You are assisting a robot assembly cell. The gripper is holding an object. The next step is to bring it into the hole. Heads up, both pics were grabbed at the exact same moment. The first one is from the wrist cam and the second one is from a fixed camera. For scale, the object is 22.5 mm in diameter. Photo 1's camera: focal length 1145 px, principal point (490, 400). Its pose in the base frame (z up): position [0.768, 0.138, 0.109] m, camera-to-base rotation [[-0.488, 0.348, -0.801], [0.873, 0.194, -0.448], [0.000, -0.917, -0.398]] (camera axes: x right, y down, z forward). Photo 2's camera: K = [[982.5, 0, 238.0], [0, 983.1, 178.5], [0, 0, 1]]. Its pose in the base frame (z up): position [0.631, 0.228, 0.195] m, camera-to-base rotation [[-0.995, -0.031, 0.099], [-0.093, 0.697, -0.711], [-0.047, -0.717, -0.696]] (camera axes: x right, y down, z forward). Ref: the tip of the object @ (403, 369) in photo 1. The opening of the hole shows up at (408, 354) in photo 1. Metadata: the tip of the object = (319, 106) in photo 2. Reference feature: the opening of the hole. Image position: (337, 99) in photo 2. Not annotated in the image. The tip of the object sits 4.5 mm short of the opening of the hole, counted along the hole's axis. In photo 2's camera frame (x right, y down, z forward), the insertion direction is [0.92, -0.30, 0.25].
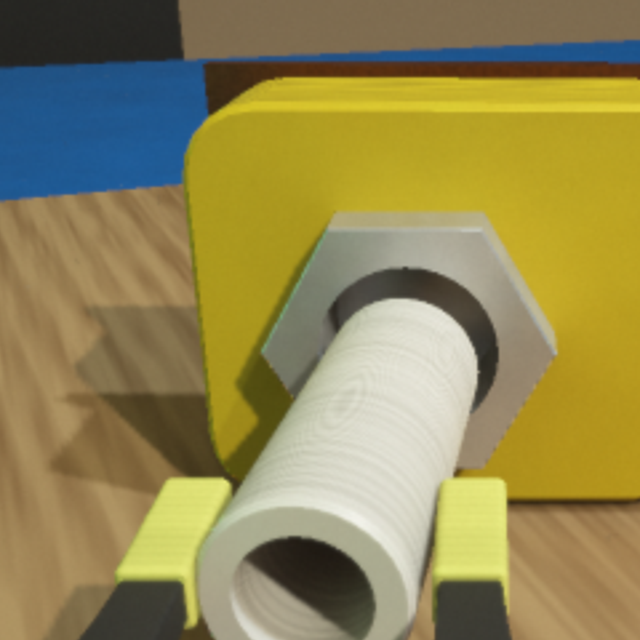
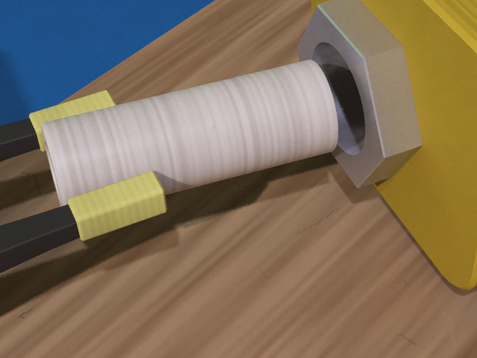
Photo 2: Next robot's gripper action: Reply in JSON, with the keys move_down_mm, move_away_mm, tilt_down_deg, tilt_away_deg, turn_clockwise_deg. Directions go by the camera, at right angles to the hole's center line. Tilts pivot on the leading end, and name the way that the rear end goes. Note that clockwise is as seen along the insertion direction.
{"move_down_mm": -0.3, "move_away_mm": -0.7, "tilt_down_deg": 3, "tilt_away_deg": -2, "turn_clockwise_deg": 0}

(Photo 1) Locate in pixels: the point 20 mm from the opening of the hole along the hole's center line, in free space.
(396, 406)

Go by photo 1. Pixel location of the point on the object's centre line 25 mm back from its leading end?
(373, 438)

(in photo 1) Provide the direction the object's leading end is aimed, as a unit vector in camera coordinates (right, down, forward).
[0.09, -0.38, 0.92]

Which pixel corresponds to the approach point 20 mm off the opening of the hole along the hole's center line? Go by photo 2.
(260, 123)

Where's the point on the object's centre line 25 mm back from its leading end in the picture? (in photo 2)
(219, 130)

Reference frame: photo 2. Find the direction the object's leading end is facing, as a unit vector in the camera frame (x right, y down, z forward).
[0.95, -0.25, 0.21]

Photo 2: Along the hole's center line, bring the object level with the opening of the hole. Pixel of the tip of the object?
(336, 100)

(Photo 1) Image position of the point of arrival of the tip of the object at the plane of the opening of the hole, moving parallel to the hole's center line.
(406, 358)

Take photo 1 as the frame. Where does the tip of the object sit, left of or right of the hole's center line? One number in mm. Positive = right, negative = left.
0
